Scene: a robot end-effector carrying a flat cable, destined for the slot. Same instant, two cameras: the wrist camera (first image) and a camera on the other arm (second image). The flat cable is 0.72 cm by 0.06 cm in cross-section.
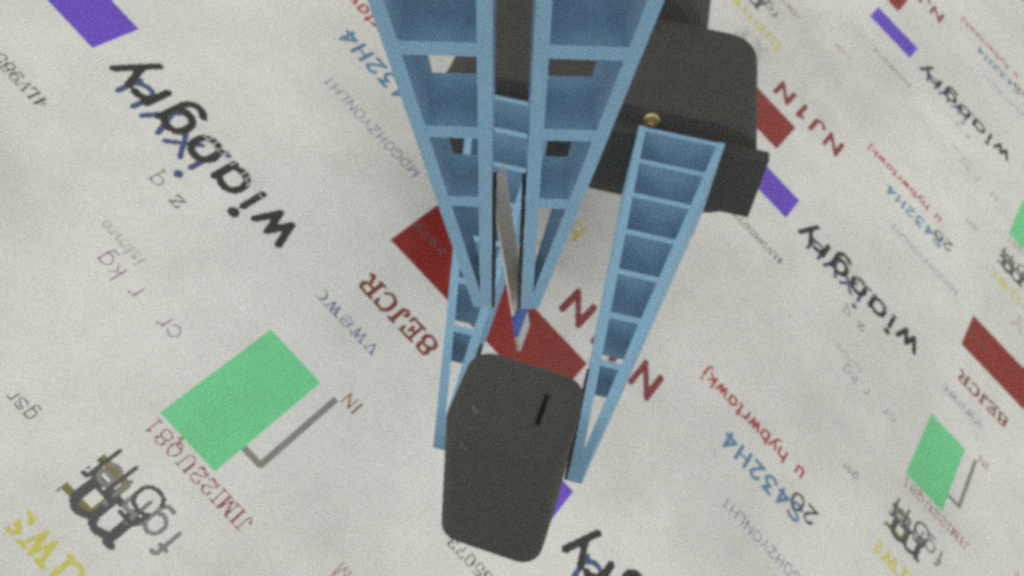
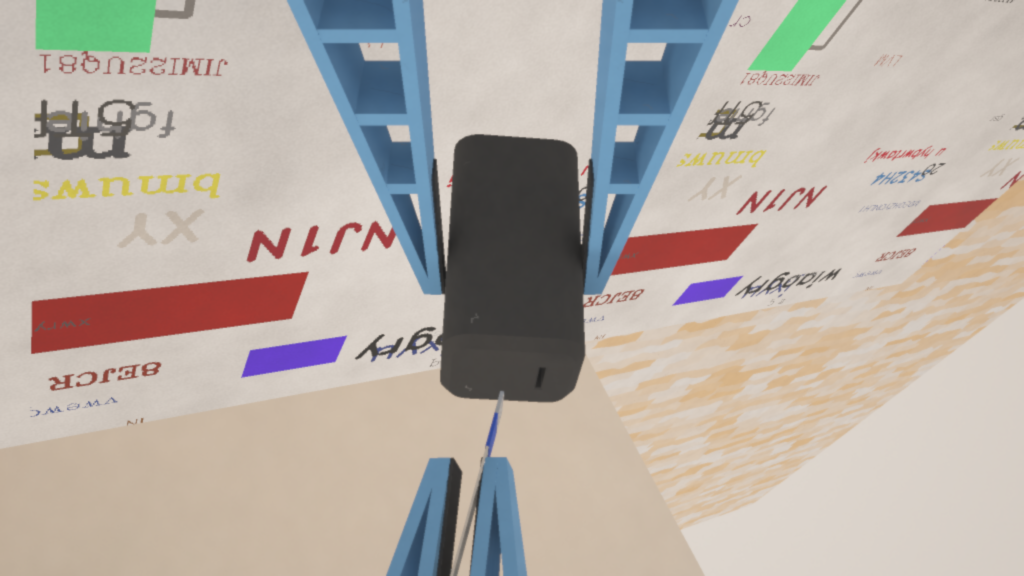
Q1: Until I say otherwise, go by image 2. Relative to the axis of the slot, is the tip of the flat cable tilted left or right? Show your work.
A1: Tip at (501, 402)
20 mm back along its center line: (470, 515)
If it were straight, that would be at (498, 521)
The difference has a component of 28.5 px left
At about 6.63 px/mm, that's 28.5 / 6.63 = 4.3 mm
Its back end leans asin(4.3 / 20) = 12° that way, so its tip points right
Answer: right
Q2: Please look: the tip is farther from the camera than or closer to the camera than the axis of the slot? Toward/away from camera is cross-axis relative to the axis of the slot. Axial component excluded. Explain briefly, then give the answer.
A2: Image 2: tip at (501, 402), slot at (540, 378)
Image 1: tip at (523, 337), slot at (542, 408)
Let g be the gap along the axis, d the offset away from image 2's camera, and s the offset to the right in image 2
s ≈ -6.7 mm
In image 2 it looks 3.8 mm out along the axis: 0.88 g + 0.48 d + 0.01 s = 3.8
In image 1 it looks 13.1 mm out along the axis: 0.55 g - 0.83 d - 0.02 s = 13.1
Solving: g = 9.5 mm, d = -9.3 mm
Answer: closer
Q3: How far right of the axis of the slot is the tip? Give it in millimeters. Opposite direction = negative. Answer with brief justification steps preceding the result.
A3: Tip at (501, 402), slot at (540, 378)
Gap along the axis ≈ 9.4 mm
Pushed straight in, it lands at (502, 352)
Its miss has a component of 38.5 px left
Scale that way ≈ 5.76 px/mm
Offset = 38.5 / 5.76 = 6.7 mm
Answer: -6.7
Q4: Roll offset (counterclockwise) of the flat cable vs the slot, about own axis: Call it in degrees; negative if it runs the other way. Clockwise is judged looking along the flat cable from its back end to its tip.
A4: +2
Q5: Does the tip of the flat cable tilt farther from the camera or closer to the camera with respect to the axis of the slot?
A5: farther
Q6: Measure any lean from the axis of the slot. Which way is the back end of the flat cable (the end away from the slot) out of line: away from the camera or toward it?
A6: Toward it
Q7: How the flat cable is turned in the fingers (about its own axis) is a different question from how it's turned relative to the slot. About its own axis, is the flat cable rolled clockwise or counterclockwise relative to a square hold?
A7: clockwise
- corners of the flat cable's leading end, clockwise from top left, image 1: (526, 324), (529, 325), (520, 351), (517, 351)
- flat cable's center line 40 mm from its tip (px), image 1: (497, 177)
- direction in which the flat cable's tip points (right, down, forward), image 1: [0.12, 0.72, 0.69]
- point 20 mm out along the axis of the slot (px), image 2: (541, 485)
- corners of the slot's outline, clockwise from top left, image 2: (539, 368), (546, 368), (541, 389), (535, 388)
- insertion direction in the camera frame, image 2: [0.01, -0.83, 0.56]
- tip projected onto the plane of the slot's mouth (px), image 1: (519, 365)
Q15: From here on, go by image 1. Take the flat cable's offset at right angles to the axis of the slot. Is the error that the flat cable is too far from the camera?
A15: Yes
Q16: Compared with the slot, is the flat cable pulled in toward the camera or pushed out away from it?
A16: Pushed out
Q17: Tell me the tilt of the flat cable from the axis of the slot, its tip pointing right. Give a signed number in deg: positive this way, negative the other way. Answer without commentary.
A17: +12
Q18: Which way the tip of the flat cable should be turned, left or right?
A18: It should be turned to the left.
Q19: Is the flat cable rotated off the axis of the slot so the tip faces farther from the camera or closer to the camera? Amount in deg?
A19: closer, 4°
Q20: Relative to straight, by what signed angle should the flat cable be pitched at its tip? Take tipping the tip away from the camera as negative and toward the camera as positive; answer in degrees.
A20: -4°
